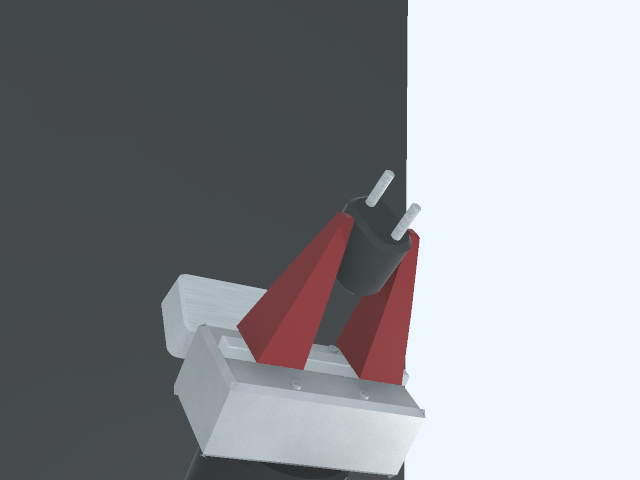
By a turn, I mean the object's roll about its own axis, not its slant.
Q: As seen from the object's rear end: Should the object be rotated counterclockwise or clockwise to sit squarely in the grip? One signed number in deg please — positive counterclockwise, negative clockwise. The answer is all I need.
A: 23
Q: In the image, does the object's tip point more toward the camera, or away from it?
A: Toward
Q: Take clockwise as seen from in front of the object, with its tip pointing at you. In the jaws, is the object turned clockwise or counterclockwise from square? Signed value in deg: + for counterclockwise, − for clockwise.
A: 23
